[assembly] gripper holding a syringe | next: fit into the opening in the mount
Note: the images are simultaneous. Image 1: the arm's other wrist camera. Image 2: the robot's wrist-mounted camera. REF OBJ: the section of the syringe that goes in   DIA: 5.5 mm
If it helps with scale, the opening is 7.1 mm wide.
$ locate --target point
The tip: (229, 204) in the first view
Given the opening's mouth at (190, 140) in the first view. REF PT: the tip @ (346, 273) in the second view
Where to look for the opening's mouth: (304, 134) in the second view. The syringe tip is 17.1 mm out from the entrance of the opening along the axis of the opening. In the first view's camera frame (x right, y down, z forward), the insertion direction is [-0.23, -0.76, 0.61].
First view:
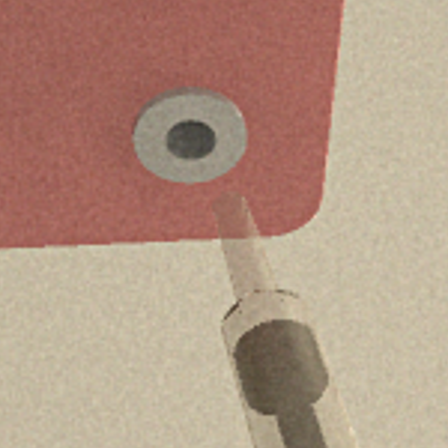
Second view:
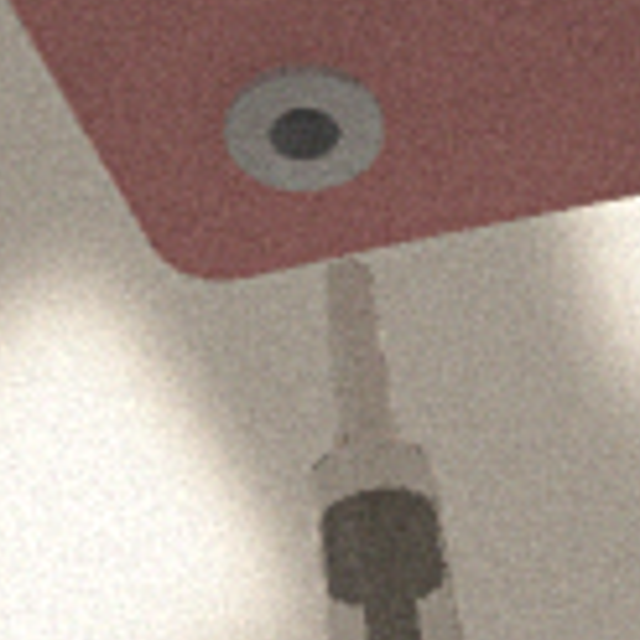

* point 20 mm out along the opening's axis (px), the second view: (303, 280)
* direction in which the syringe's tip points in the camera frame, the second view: [-0.15, -0.89, 0.42]
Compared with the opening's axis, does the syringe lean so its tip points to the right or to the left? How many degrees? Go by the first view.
left, 5 deg
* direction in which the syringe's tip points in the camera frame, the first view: [-0.32, -0.71, 0.63]
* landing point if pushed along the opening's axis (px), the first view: (215, 122)
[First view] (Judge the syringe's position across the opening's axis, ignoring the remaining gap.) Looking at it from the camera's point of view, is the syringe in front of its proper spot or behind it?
front
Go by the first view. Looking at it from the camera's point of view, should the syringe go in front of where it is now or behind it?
behind
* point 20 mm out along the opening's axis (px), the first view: (205, 238)
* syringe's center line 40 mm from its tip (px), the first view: (302, 438)
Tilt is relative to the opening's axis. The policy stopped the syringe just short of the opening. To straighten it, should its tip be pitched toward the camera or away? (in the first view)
Its tip should be pitched toward the camera.
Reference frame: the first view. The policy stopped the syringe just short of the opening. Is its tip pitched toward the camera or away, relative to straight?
Its tip is pitched away from the camera.
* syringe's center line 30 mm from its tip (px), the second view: (382, 554)
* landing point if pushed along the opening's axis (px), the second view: (343, 151)
